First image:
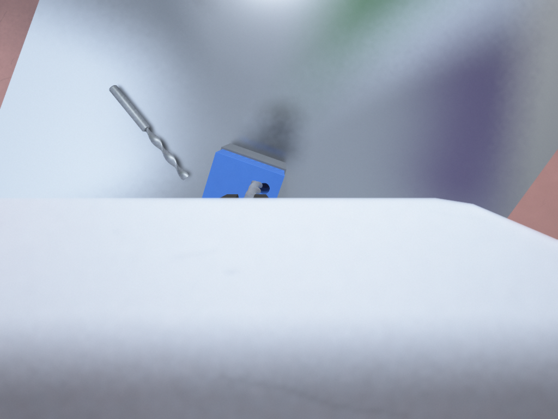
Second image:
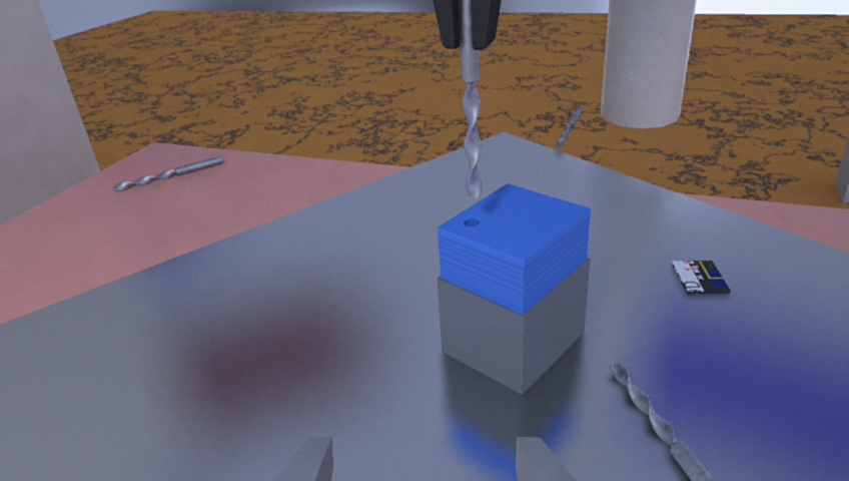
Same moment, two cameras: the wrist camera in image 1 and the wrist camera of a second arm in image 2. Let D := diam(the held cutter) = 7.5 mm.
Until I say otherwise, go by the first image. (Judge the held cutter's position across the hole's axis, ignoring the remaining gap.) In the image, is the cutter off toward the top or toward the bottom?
Top
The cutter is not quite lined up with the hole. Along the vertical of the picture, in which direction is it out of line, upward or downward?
Upward
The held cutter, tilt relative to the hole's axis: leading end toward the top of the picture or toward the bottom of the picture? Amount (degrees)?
0 degrees
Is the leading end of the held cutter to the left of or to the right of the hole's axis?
Left
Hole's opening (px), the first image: [264, 188]
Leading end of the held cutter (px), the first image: [256, 184]
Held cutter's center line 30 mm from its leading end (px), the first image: [253, 193]
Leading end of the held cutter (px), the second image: [473, 195]
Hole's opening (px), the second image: [471, 222]
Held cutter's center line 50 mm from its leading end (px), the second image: [470, 85]
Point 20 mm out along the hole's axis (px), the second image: [470, 184]
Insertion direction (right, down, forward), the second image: [0.07, 0.86, 0.51]
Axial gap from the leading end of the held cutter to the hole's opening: 18 mm
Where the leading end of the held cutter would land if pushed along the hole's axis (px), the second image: [474, 229]
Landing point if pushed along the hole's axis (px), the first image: [258, 179]
